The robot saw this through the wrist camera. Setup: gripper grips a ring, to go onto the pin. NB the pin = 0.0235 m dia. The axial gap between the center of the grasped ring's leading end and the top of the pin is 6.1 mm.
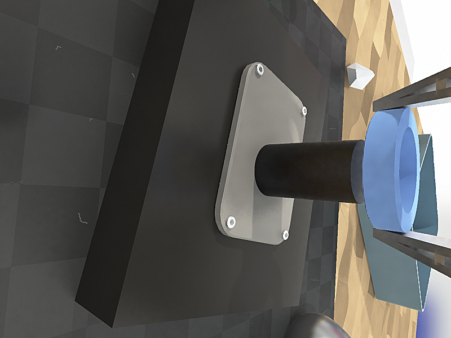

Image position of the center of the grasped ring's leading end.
[380, 170]
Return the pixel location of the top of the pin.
[361, 171]
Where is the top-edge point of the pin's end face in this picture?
[362, 139]
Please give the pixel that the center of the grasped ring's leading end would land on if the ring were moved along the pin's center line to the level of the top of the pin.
[362, 169]
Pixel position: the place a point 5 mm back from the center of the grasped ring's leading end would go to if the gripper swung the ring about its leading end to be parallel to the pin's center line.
[396, 170]
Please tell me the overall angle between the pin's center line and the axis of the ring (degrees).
0°
